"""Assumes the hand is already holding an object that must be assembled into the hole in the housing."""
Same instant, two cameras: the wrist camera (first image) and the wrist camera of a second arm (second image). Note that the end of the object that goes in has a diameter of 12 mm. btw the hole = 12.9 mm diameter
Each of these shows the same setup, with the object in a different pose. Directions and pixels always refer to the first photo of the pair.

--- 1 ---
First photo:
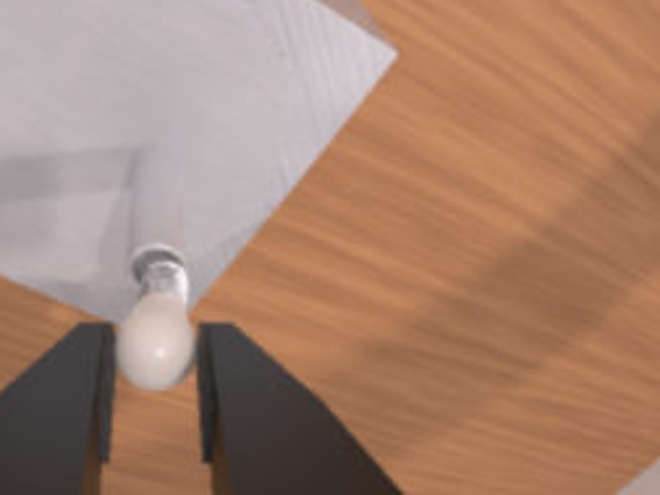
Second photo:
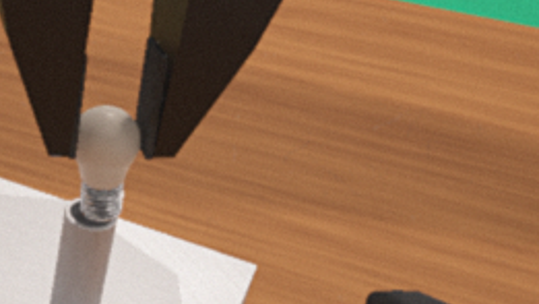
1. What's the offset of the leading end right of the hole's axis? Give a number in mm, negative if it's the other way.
2.3
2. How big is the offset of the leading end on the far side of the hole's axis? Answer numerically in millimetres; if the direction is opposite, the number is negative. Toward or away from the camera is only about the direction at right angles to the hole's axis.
1.0
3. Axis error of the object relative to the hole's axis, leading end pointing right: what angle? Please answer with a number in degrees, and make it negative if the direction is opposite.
6
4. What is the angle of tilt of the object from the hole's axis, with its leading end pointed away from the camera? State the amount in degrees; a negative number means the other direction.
0
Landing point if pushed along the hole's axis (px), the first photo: (165, 272)

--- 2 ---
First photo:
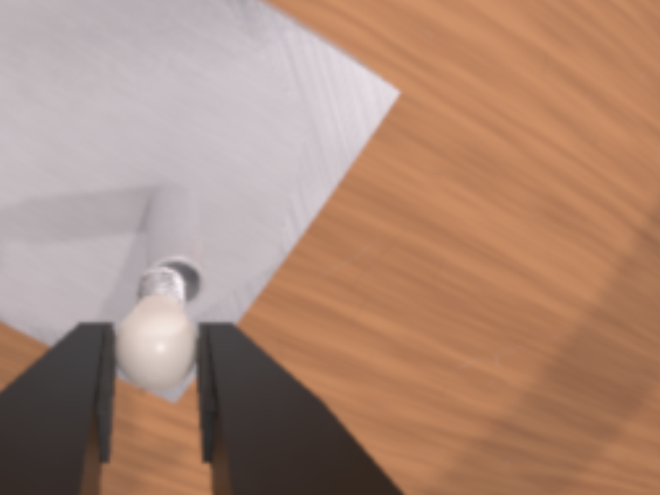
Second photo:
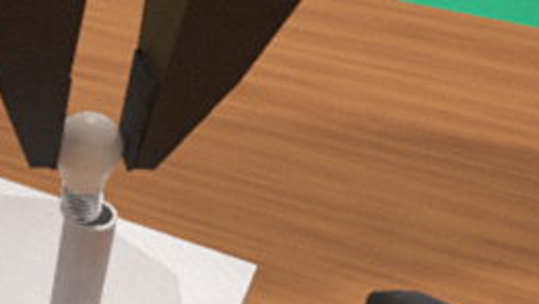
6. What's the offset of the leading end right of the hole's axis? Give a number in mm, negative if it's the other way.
-3.5
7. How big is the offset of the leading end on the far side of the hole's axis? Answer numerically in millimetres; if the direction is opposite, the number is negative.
-0.3
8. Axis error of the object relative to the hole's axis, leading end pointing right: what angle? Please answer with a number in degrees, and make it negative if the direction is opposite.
4
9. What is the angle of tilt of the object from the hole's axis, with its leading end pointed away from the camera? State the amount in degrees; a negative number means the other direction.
-6
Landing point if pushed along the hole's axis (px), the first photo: (161, 283)
